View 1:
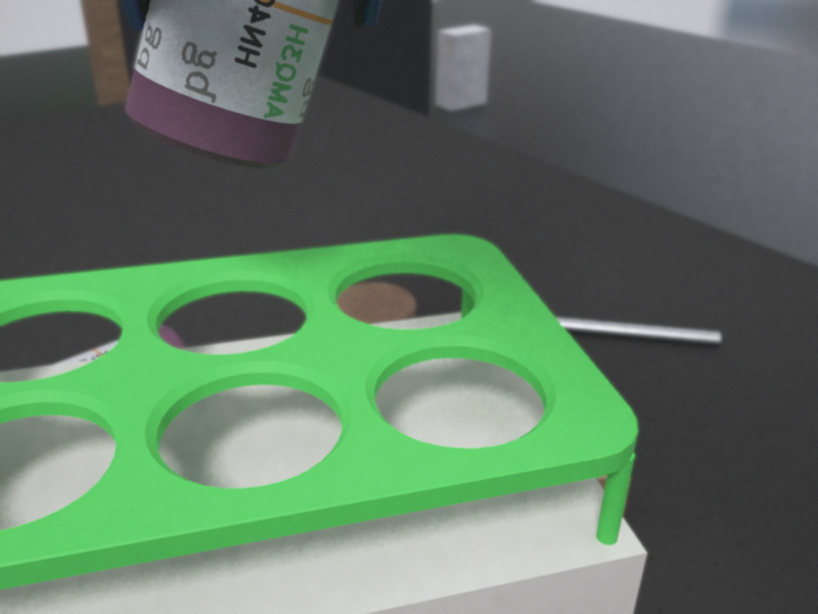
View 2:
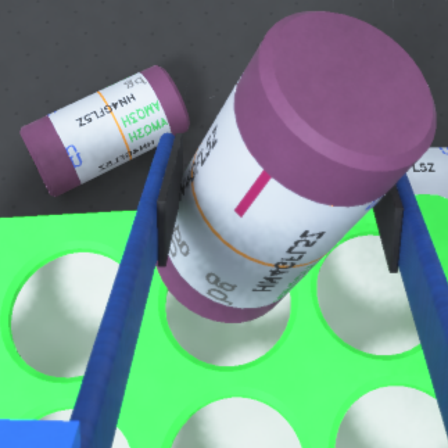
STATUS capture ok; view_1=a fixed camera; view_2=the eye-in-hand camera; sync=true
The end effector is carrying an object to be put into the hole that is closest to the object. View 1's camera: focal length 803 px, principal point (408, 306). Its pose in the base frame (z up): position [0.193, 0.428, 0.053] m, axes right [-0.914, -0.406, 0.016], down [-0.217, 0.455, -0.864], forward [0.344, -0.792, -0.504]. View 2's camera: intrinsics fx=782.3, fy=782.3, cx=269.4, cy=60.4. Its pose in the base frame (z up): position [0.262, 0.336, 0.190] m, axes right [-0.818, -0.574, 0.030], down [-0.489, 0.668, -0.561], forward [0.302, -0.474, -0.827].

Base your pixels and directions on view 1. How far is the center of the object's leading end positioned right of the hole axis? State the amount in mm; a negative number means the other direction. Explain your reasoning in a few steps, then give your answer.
Lower end at (208, 141), hole at (232, 308)
Gap along the axis ≈ 47.6 mm
Pushed straight in, it lands at (228, 315)
Its miss has a component of 4.8 px left
Scale that way ≈ 3.84 px/mm
Offset = 4.8 / 3.84 = 1.2 mm
So: -1.2
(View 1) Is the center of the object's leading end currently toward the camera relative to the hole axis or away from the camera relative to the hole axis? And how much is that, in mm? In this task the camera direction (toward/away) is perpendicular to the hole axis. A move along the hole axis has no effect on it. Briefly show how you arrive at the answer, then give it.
View 1: lower end at (208, 141), hole at (232, 308)
View 2: lower end at (221, 253), hole at (228, 298)
Let g be the gap along the axis, d the offset away from view 1's camera, and s the offset to the right in view 1
s ≈ -1.2 mm
In view 1 it looks 39.8 mm out along the axis: 0.87 g + 0.5 d = 39.8
In view 2 it looks 11.3 mm out along the axis: 0.3 g + 0.95 d - 0.02 s = 11.3
Solving: g = 47.6 mm, d = -3.1 mm
So: Toward, 3.1 mm
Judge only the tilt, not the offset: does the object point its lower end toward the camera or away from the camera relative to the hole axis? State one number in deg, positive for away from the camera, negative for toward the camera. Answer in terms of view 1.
-6
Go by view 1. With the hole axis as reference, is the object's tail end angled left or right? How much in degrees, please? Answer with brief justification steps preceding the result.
Lower end at (208, 141)
30 mm back along its center line: (242, 13)
If it were straight, that would be at (192, 7)
The difference has a component of 49.4 px right
At about 4.64 px/mm, that's 49.4 / 4.64 = 10.6 mm
Its tail end leans asin(10.6 / 30) = 21° that way, so its lower end points left
So: Right, 21°
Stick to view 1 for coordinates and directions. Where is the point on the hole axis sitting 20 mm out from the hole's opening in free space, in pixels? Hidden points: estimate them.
(224, 241)
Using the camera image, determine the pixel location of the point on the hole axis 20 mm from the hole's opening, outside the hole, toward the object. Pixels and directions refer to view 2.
(227, 277)
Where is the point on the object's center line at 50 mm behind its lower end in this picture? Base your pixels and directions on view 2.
(298, 153)
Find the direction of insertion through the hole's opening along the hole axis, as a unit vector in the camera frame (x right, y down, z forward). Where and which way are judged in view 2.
[-0.03, 0.56, 0.83]
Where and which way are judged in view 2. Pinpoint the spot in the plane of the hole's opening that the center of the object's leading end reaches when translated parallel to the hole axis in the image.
(224, 308)
